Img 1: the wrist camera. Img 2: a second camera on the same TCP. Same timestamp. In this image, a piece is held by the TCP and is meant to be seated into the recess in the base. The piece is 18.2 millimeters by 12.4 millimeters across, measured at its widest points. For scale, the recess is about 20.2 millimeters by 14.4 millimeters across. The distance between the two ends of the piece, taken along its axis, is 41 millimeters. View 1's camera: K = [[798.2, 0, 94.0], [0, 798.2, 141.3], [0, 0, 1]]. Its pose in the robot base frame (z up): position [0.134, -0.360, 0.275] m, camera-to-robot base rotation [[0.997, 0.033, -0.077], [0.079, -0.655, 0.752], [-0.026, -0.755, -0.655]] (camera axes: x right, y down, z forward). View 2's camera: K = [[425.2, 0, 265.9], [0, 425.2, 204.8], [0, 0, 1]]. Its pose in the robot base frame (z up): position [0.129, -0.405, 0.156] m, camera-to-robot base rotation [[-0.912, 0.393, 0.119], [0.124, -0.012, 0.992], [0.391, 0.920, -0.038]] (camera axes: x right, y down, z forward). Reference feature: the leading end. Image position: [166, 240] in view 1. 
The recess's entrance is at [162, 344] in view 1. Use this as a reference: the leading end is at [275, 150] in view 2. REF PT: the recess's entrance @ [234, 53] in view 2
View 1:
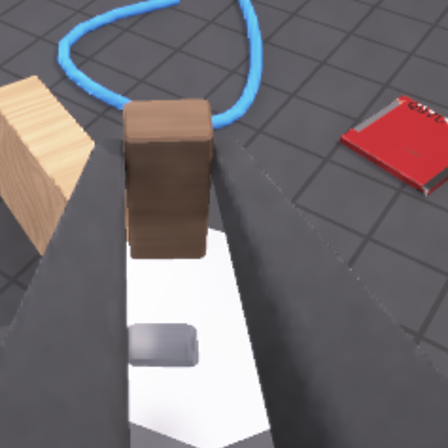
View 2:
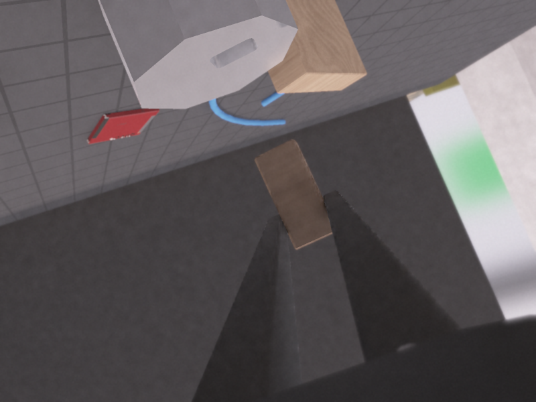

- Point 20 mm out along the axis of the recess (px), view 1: [164, 300]
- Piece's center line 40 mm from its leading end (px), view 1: [167, 120]
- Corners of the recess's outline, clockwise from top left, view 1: [125, 323], [196, 323], [200, 367], [126, 367]
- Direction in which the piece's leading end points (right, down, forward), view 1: [0.06, 0.71, 0.71]
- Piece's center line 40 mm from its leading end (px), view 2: [316, 238]
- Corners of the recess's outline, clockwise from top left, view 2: [207, 59], [252, 36], [259, 48], [217, 69]
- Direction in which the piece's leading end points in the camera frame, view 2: [-0.41, -0.91, 0.11]
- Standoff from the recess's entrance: 4.5 cm
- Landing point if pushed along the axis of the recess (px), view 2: [233, 52]
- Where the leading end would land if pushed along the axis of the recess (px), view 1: [161, 348]
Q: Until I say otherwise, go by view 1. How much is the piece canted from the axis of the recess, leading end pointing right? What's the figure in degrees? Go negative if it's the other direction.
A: 2
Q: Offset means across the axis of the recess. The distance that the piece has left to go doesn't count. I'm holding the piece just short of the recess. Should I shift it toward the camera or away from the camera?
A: I should shift it away from the camera.
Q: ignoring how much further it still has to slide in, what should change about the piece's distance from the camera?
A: make it farther
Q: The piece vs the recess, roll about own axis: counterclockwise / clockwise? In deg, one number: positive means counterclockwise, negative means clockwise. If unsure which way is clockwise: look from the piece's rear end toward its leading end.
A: 0
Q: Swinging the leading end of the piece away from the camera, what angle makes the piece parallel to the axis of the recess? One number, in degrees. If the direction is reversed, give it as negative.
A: -4
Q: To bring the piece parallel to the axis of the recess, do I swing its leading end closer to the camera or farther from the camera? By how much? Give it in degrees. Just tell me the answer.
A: Closer, 4°
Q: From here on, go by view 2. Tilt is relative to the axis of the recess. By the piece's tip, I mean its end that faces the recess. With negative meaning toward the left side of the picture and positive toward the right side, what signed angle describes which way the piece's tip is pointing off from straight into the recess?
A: -2°
